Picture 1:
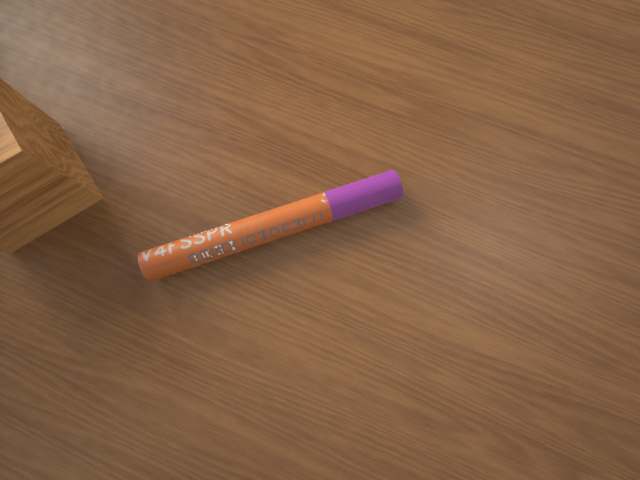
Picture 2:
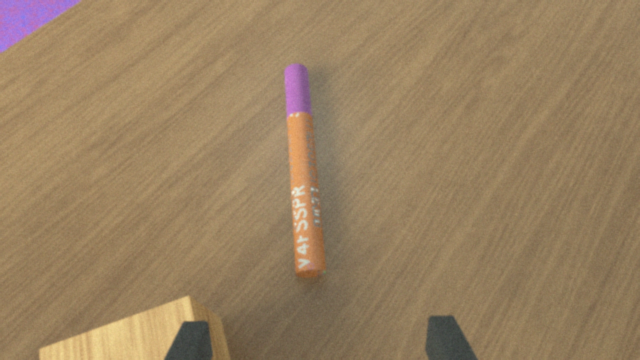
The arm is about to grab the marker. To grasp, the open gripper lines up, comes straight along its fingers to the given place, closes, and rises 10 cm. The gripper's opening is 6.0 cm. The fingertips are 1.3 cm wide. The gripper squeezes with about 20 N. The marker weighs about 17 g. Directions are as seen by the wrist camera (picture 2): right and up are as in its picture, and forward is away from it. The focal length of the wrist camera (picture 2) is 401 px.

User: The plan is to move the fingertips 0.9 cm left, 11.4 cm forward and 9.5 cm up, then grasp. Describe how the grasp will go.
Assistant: The fingers miss it, and close on air.
